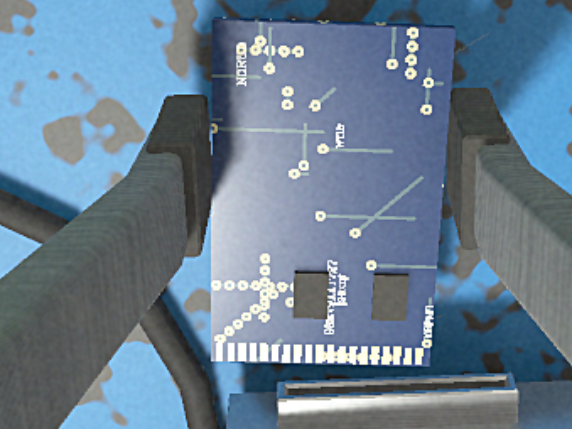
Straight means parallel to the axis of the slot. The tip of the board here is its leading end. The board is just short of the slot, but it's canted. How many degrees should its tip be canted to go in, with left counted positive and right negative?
-4°

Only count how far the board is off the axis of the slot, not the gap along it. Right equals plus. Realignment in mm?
14.0 mm

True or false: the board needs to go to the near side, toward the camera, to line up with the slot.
False
